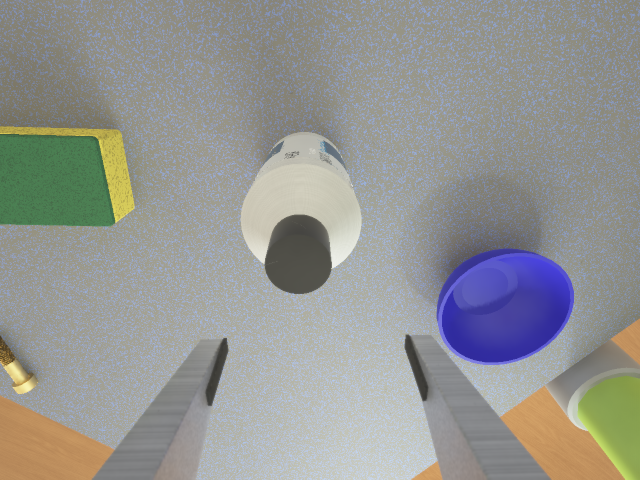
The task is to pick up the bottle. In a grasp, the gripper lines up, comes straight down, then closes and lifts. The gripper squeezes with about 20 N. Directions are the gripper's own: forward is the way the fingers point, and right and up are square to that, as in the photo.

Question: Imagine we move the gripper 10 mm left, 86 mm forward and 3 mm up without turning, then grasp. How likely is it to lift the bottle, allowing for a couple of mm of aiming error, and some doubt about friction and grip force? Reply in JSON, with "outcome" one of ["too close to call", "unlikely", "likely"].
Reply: {"outcome": "too close to call"}
